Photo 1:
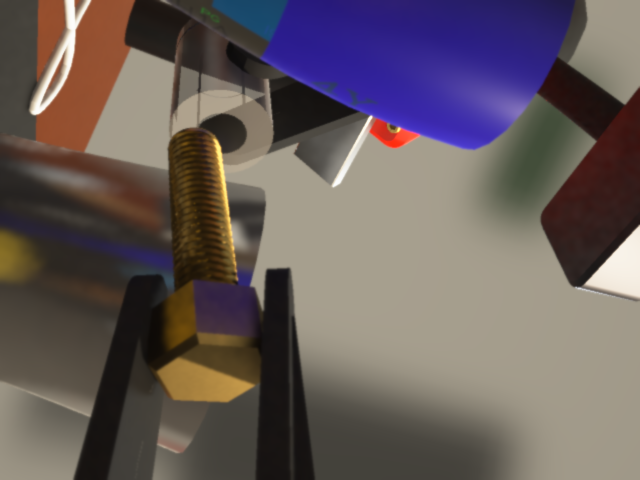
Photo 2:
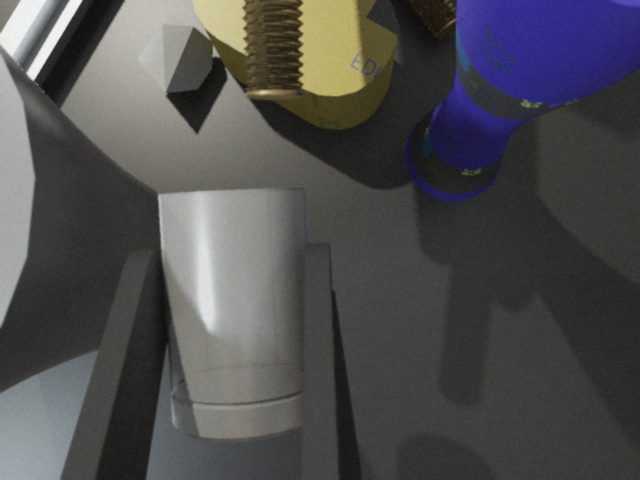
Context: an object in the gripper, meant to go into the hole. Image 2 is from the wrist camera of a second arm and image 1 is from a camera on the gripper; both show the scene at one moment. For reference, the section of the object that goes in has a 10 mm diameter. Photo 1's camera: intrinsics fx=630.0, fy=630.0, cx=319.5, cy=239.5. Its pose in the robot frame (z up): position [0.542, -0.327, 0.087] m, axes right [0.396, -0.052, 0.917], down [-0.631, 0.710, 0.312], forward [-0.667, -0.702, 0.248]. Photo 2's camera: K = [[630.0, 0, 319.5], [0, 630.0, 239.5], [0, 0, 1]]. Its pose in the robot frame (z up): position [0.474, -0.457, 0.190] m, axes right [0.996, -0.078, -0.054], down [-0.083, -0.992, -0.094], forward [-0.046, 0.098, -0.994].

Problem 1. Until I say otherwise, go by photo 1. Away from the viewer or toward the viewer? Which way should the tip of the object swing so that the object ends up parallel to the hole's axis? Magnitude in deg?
Toward, 1°

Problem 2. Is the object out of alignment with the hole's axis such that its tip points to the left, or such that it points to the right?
Left

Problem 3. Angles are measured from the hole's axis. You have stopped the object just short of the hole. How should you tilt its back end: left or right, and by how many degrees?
Left, 5°

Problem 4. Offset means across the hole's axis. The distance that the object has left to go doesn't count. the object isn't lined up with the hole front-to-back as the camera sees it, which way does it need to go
back, away from the camera

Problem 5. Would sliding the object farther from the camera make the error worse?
No
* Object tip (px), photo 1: (194,147)
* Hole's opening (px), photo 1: (221,134)
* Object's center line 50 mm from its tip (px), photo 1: (214,370)
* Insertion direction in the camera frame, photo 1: [-0.11, -0.73, 0.68]
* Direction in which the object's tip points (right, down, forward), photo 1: [-0.19, -0.71, 0.67]
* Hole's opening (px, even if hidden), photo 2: (233,191)
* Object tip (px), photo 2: (274,97)
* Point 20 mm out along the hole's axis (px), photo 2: (226,60)
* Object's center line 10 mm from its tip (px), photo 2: (273,34)
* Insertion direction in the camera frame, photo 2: [0.05, 1.00, 0.06]
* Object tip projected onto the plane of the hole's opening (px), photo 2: (279,190)
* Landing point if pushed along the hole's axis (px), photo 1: (196,101)

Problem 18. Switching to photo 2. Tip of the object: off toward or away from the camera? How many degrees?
Away, 5°

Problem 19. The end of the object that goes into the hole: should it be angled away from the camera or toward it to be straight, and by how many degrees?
Toward the camera, 5°

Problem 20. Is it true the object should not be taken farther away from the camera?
Yes
